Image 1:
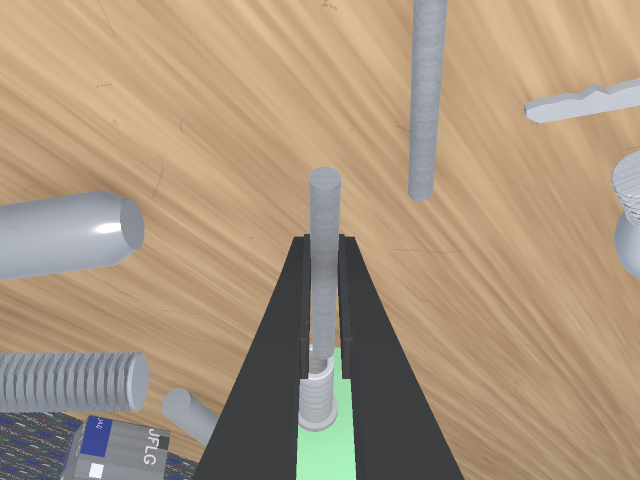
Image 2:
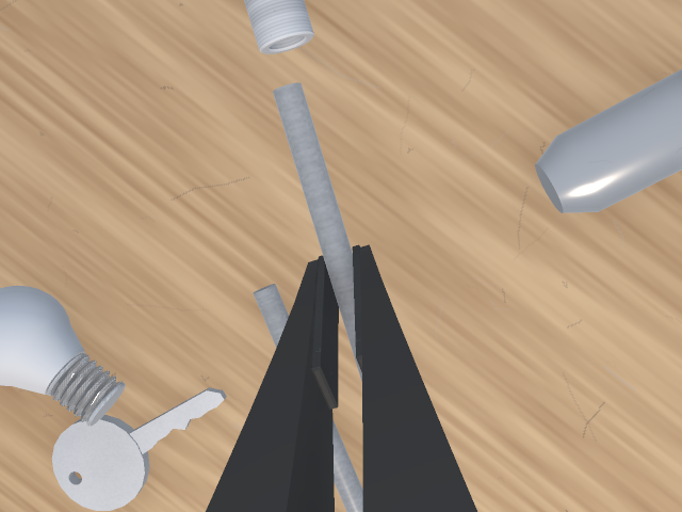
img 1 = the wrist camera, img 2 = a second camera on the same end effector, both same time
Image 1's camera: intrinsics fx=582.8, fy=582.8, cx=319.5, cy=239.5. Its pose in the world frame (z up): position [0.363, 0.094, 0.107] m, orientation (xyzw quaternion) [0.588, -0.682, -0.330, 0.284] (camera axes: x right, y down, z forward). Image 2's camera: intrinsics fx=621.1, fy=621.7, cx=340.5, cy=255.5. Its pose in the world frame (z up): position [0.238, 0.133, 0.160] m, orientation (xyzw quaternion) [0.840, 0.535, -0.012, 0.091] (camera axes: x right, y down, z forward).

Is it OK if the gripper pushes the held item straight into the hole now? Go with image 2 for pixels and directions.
No. Shift the held item 2.8 mm right. Then slide it straight in.
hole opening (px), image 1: (314, 360)
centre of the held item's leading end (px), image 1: (323, 349)
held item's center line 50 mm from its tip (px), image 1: (324, 244)
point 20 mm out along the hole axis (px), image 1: (313, 327)
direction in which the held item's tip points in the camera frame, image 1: [0.00, 0.62, 0.78]
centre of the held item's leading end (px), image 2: (286, 87)
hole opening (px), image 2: (287, 44)
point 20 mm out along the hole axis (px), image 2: (315, 136)
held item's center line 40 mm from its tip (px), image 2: (341, 266)
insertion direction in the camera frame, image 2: [-0.29, -0.95, -0.10]
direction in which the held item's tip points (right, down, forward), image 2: [-0.29, -0.95, -0.10]
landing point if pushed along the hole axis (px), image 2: (274, 47)
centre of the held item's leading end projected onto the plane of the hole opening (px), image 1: (323, 362)
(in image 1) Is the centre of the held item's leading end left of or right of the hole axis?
right
